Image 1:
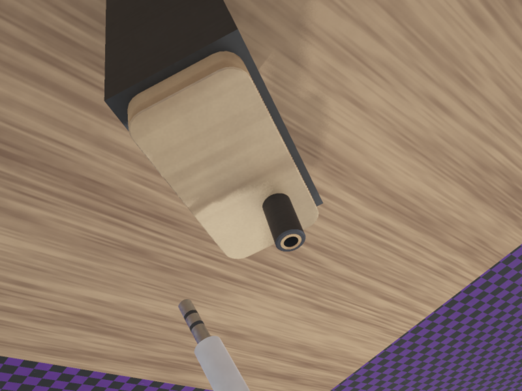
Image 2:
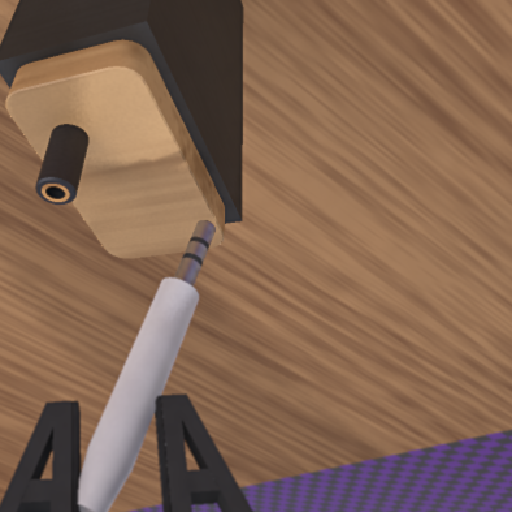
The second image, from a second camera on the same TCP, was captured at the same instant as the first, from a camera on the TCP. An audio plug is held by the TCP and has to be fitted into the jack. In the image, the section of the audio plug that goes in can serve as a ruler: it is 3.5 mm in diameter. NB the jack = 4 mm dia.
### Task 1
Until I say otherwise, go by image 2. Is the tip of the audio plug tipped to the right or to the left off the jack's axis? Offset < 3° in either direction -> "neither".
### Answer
Right

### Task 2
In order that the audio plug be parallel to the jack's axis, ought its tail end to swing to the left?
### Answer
No

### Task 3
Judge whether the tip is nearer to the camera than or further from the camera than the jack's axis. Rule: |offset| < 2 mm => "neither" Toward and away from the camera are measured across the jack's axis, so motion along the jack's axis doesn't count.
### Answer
Nearer

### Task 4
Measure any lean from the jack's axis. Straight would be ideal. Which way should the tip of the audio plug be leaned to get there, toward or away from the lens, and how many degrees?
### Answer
Away from the lens, 3°

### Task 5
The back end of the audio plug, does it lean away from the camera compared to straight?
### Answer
Yes

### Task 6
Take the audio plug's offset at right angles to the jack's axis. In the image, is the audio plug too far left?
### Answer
No

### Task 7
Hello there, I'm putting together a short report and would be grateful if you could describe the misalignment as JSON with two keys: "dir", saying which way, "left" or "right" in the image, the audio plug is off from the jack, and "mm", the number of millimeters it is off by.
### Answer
{"dir": "right", "mm": 28.9}
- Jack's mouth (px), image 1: x=291, y=241
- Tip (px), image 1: x=184, y=302
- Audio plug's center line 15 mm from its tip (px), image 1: x=209, y=349
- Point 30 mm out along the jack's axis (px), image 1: x=329, y=340
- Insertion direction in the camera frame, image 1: [-0.23, -0.64, 0.73]
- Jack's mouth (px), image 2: x=55, y=192
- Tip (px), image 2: x=207, y=224
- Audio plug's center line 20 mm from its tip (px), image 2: x=166, y=322
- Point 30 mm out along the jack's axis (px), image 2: x=17, y=335
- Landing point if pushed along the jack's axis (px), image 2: x=209, y=188
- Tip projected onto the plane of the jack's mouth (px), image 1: x=180, y=277

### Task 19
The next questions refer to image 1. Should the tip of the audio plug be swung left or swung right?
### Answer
It should be swung right.

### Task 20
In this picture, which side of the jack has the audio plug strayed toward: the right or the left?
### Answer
It has strayed toward the left.

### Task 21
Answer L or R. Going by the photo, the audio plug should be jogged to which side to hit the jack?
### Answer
R
